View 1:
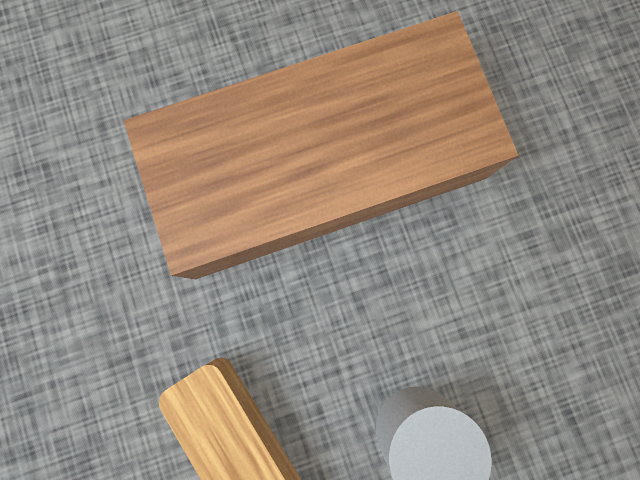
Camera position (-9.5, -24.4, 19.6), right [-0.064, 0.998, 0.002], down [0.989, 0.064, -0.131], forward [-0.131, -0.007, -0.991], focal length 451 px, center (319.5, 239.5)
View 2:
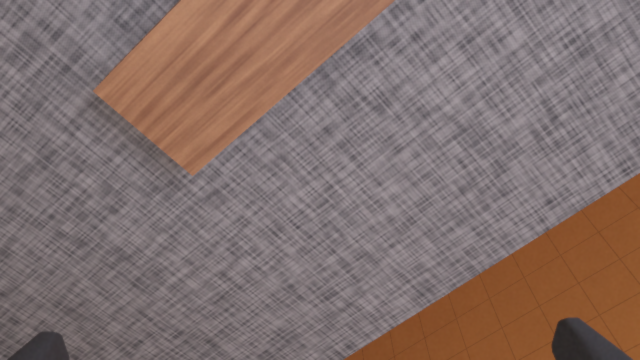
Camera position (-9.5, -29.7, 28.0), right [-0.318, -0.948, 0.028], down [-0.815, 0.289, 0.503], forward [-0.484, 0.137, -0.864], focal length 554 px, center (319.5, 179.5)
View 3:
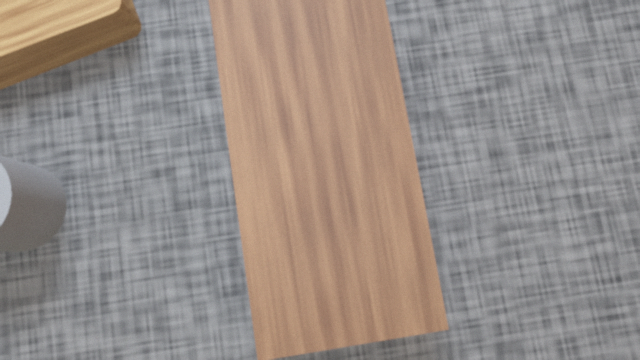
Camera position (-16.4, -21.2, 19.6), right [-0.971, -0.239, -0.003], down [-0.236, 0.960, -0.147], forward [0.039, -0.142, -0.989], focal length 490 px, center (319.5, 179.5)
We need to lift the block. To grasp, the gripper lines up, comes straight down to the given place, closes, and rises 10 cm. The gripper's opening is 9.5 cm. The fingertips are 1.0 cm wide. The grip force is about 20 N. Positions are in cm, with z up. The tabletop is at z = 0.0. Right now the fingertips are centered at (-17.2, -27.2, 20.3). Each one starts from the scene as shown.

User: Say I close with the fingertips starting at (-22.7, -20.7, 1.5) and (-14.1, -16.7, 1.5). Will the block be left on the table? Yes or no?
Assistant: No

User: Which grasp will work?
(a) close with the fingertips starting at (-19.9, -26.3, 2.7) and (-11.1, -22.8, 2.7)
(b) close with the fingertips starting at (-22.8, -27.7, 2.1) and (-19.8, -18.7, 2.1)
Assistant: (a)

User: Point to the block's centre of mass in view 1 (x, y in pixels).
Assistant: (319, 152)

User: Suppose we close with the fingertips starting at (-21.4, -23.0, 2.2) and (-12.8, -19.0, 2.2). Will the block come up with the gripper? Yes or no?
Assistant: Yes

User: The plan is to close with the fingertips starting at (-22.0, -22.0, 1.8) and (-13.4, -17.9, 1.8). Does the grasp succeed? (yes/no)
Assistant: yes

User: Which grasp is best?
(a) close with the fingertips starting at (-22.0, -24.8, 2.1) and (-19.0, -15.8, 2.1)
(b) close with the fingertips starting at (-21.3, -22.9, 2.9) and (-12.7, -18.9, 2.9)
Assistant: (b)

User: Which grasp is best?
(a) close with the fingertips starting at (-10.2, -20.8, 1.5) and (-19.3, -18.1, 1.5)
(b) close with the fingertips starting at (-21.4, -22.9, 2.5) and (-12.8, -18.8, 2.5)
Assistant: (b)

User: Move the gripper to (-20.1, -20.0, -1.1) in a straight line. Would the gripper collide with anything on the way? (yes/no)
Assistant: yes
